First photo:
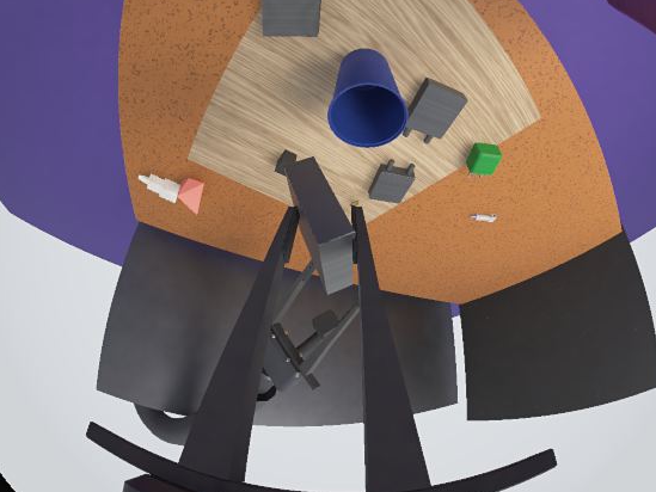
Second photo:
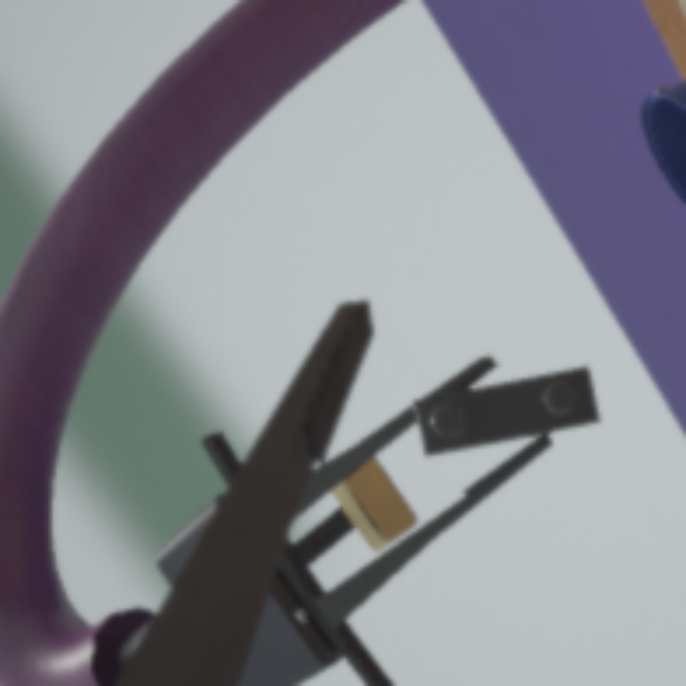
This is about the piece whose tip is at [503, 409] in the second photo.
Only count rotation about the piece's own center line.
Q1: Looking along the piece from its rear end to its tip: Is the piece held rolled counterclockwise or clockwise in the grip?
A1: counterclockwise
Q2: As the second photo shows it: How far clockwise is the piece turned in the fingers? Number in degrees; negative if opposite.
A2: 24
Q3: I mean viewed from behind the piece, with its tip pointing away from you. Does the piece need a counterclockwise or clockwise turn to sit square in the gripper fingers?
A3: clockwise
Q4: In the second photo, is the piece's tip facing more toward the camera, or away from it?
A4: toward
